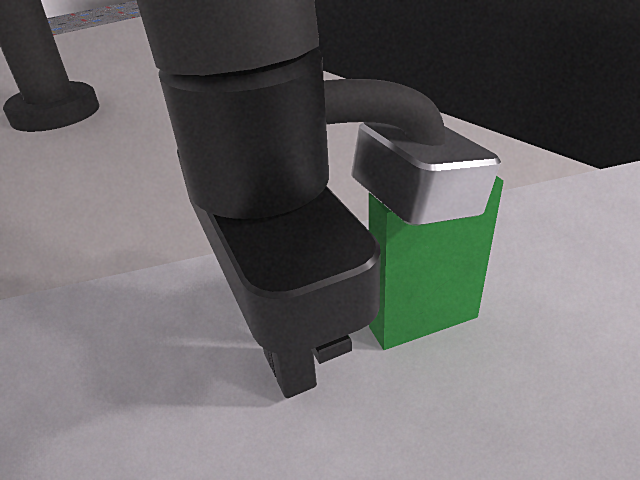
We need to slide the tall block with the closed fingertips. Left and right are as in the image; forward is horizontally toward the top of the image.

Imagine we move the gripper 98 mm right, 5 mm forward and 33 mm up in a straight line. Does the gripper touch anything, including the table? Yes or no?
Yes
